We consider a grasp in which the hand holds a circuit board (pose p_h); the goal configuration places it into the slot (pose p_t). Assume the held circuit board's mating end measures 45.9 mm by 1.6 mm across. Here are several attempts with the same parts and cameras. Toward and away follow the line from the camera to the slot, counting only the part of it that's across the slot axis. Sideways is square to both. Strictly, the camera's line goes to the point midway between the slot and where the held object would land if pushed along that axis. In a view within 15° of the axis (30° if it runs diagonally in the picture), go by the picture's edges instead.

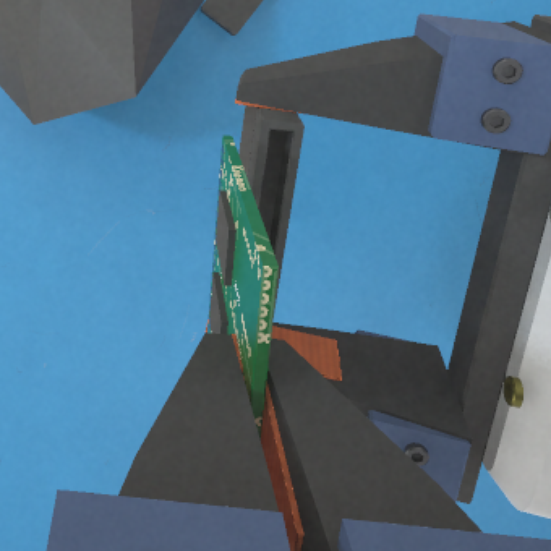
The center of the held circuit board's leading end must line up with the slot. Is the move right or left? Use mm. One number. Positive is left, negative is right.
-8.0
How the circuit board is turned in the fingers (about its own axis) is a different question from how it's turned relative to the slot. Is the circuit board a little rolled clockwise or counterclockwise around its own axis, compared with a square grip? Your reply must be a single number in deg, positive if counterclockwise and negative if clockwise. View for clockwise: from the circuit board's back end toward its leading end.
2
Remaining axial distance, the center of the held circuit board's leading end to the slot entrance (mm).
3.5 mm

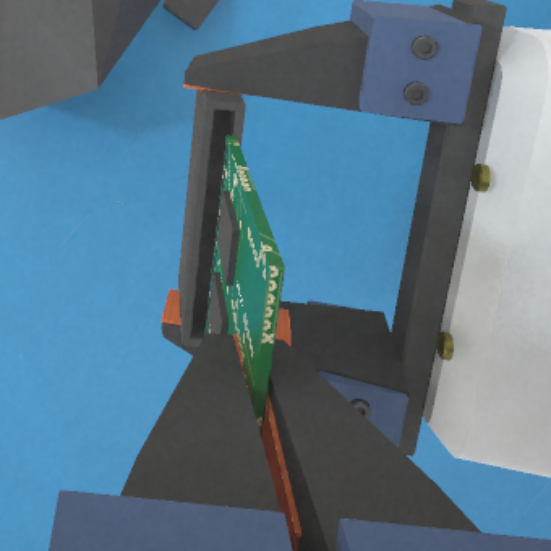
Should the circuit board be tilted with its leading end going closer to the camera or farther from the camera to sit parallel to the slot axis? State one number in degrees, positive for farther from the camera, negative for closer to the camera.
0
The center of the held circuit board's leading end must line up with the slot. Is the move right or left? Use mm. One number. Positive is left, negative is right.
0.0
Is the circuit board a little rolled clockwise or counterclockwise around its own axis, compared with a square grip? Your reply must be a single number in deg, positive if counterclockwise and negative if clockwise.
0
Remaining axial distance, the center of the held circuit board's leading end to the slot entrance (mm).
10.9 mm

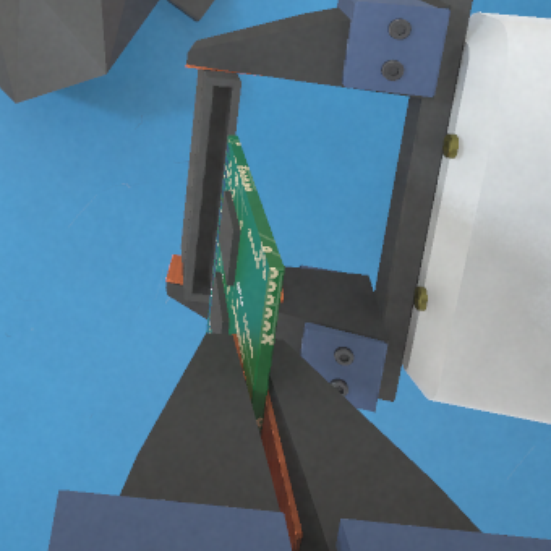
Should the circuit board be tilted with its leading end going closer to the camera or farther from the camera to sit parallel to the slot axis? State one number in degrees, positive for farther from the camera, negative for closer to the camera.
0
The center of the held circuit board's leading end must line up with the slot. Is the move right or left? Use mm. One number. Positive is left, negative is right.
-0.8
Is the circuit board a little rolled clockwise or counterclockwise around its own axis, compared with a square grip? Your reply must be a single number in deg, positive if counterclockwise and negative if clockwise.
0
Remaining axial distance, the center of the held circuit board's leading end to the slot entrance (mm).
25.4 mm

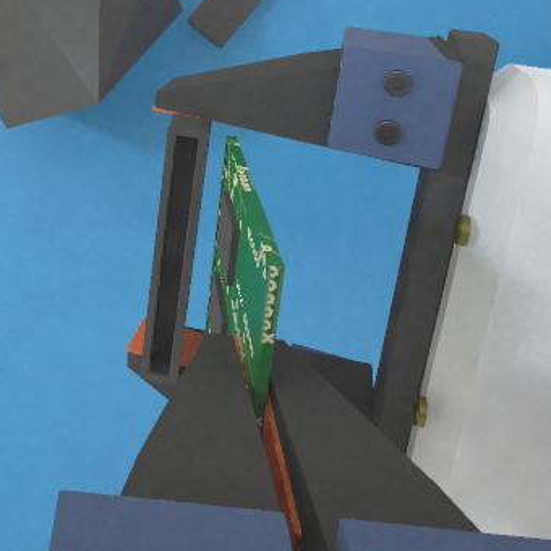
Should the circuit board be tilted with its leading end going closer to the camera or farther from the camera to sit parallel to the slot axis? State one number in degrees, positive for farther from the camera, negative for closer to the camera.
0
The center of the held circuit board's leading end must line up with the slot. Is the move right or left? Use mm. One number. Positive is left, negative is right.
7.8
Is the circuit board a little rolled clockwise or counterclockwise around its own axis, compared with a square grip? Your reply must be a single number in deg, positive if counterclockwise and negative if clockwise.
0
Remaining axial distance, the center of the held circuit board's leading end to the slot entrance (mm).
3.2 mm

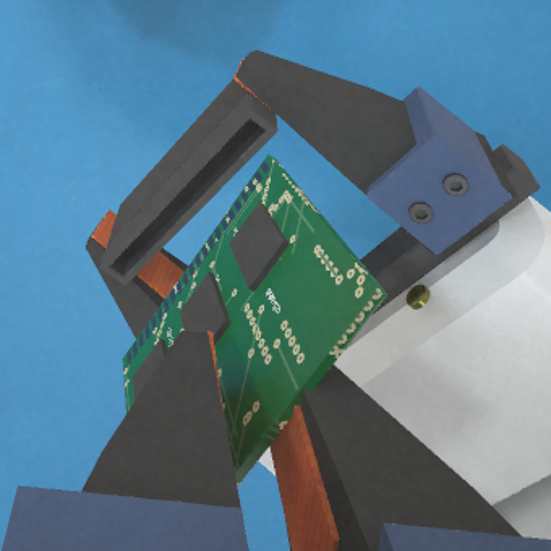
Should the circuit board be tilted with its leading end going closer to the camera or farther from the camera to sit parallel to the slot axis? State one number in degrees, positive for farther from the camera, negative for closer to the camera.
-13
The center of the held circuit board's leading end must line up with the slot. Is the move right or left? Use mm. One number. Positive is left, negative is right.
4.3
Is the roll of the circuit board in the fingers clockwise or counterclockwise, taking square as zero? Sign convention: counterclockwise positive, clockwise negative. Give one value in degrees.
-29
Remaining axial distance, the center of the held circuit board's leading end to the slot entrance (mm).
19.0 mm

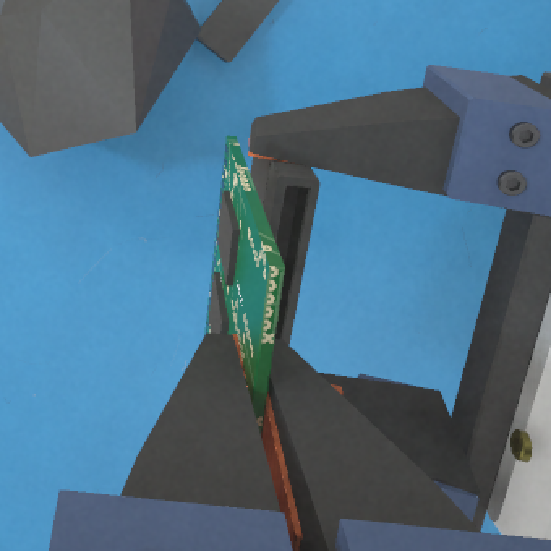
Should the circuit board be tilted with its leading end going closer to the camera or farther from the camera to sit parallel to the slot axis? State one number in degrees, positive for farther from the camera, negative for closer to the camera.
0
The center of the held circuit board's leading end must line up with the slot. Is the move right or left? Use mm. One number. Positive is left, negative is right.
-7.7
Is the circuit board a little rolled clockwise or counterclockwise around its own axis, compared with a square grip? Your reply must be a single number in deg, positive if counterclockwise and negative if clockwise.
0
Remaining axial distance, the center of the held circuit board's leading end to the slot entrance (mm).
0.6 mm

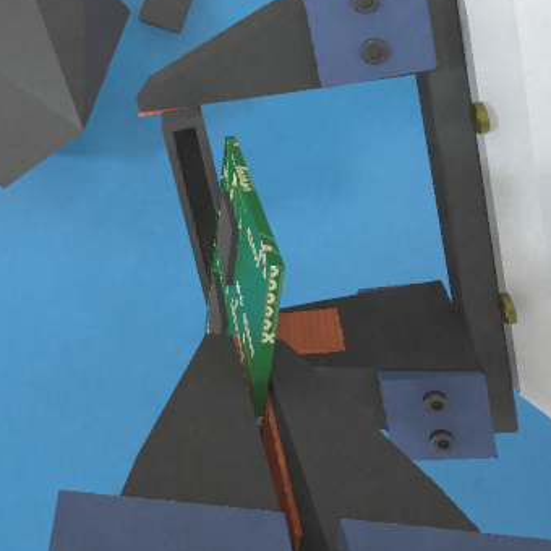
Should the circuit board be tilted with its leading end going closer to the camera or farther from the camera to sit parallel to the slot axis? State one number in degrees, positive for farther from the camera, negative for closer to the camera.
0
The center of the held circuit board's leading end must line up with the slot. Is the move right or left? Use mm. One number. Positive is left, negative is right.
0.1
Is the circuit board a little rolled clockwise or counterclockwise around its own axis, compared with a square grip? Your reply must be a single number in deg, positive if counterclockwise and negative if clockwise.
0
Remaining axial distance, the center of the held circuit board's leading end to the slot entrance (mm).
0.2 mm

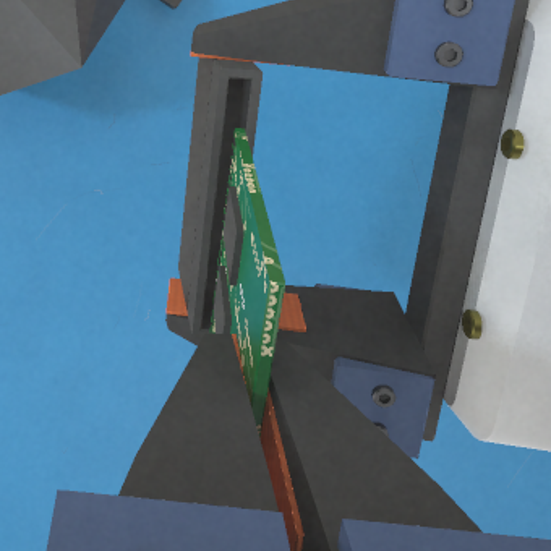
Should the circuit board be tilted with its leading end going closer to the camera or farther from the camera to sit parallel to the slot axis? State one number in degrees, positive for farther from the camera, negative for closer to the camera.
1
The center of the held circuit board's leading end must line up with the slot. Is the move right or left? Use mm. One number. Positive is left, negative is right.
-2.7
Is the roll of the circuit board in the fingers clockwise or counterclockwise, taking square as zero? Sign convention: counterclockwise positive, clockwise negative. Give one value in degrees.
0
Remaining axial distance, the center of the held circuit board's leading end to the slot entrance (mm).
2.5 mm
